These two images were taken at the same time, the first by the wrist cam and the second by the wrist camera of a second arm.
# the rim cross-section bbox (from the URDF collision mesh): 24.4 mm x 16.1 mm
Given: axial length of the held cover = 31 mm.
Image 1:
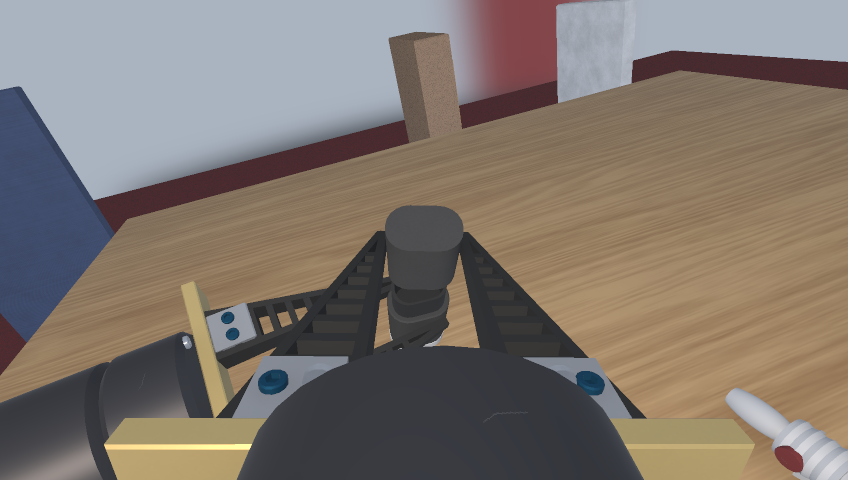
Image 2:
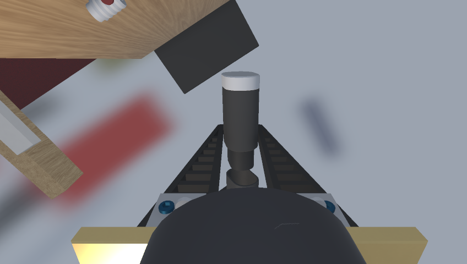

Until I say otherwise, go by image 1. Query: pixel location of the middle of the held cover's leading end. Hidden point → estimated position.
(421, 268)

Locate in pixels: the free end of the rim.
(419, 285)

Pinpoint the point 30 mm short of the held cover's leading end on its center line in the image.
(424, 229)

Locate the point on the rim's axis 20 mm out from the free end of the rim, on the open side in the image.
(420, 263)

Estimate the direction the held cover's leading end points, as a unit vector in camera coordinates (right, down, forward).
[-0.04, 0.52, 0.85]

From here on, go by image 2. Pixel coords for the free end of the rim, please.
(240, 162)

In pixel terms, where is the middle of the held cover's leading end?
(242, 175)

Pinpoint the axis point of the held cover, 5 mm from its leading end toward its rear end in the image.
(242, 181)

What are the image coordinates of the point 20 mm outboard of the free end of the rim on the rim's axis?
(240, 186)

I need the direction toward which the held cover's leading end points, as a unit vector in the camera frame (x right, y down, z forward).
[-0.01, -0.94, -0.35]

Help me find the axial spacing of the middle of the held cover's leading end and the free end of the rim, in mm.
12.0 mm

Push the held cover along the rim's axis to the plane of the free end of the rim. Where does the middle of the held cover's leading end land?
(242, 161)

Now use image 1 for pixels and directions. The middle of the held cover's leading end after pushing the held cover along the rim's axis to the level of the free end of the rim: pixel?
(420, 281)

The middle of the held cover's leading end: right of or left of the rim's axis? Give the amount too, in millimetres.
right, 0.6 mm

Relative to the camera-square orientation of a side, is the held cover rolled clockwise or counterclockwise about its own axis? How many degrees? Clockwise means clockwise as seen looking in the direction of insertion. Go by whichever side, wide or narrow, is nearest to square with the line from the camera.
counterclockwise, 4 degrees

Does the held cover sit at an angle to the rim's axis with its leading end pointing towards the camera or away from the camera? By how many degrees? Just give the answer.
0 degrees

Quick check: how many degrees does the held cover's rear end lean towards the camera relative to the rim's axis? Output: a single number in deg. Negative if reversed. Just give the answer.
0

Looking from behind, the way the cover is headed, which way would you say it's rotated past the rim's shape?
Clockwise.

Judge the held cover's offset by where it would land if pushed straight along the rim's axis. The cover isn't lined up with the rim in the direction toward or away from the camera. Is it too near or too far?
Too far

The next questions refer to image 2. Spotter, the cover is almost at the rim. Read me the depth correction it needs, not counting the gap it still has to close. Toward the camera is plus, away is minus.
+1.5 mm

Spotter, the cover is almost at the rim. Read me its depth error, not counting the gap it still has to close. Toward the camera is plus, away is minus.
-1.5 mm
